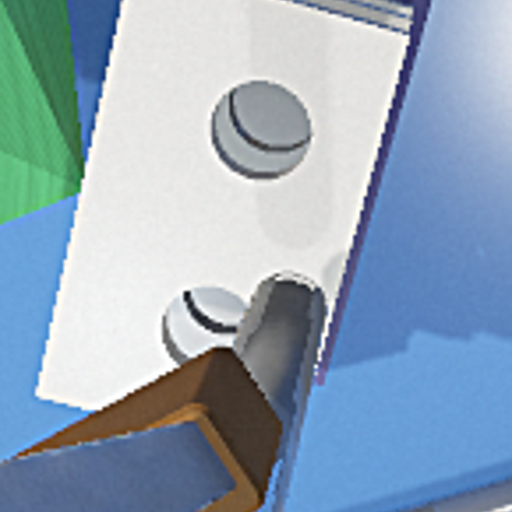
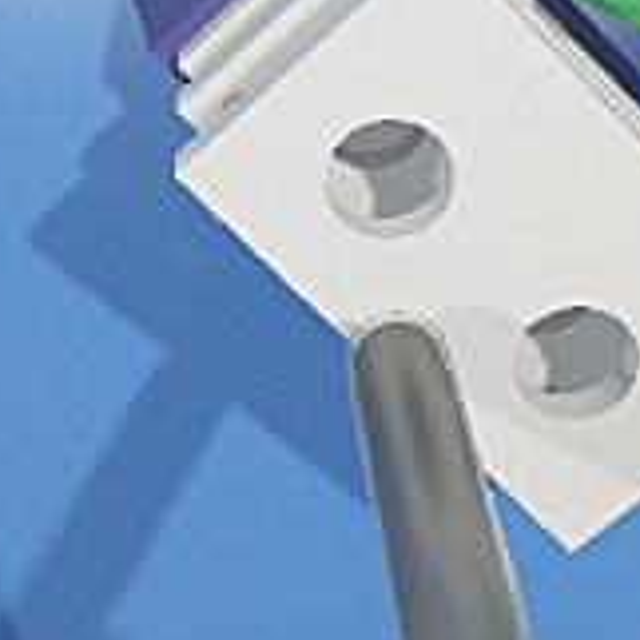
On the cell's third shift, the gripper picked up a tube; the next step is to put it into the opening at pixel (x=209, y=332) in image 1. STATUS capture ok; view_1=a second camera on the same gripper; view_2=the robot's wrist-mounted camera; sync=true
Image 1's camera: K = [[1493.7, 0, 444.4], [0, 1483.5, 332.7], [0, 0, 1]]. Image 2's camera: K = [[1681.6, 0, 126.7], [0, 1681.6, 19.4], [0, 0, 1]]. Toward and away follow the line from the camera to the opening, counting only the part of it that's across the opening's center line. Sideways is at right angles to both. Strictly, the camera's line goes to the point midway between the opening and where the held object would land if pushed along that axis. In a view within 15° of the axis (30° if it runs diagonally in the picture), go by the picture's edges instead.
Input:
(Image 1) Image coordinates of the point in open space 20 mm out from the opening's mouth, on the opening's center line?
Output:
(188, 377)
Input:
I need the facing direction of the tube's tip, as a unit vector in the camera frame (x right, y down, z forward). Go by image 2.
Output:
[0.04, -0.30, 0.95]
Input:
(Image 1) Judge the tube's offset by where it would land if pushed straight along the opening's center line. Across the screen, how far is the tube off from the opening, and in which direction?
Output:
9.2 mm to the right
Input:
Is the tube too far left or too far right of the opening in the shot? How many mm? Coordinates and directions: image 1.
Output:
Right, 9.2 mm
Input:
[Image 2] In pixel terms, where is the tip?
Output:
(395, 352)
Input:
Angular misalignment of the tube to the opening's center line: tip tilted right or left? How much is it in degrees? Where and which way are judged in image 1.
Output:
0 deg
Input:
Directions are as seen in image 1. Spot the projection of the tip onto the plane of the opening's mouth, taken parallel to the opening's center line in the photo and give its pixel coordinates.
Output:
(296, 284)
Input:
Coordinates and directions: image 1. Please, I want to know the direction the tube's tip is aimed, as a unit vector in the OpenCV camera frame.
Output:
[-0.01, -0.31, 0.95]
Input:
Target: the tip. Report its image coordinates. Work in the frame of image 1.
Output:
(289, 307)
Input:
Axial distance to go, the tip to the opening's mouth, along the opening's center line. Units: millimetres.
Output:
11.5 mm
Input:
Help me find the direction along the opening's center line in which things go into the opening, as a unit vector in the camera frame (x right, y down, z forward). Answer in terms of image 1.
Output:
[-0.01, -0.31, 0.95]
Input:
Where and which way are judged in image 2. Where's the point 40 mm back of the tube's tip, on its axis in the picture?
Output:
(450, 586)
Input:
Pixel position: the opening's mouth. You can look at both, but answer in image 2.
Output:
(389, 180)
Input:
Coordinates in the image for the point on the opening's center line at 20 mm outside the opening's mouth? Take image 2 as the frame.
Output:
(411, 259)
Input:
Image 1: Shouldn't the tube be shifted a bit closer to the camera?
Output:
No
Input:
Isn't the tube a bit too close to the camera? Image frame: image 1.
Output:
Yes
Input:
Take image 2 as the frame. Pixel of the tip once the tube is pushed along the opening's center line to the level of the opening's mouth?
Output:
(384, 302)
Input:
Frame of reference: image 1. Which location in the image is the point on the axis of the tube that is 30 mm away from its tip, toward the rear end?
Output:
(266, 380)
